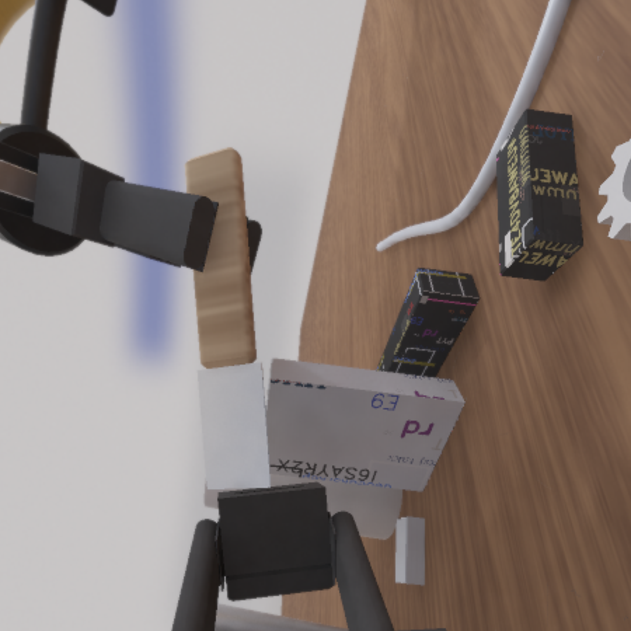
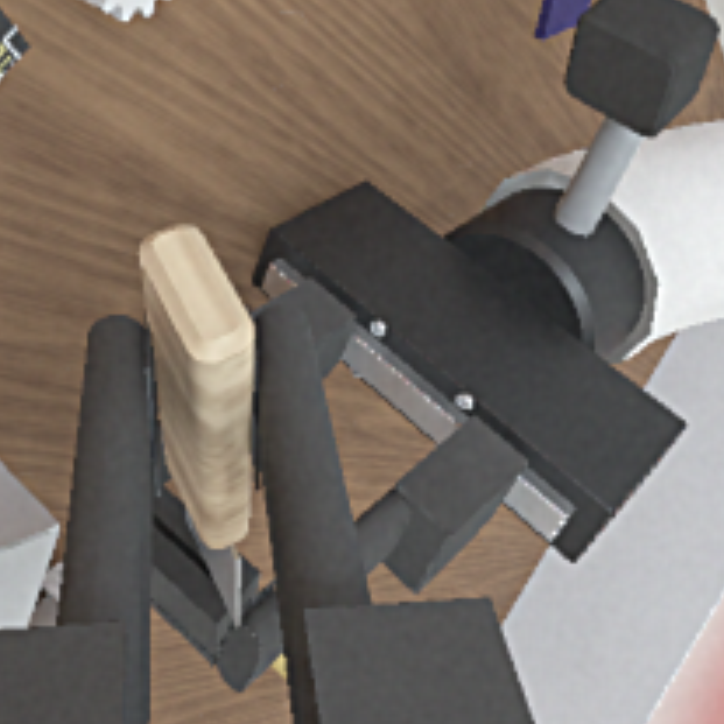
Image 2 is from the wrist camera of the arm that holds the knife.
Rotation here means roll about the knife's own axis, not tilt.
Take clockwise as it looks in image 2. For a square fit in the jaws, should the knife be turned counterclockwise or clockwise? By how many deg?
clockwise, 22 degrees
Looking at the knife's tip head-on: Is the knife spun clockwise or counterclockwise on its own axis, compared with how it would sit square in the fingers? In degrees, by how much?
clockwise, 22 degrees
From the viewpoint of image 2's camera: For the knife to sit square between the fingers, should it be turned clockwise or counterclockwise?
clockwise
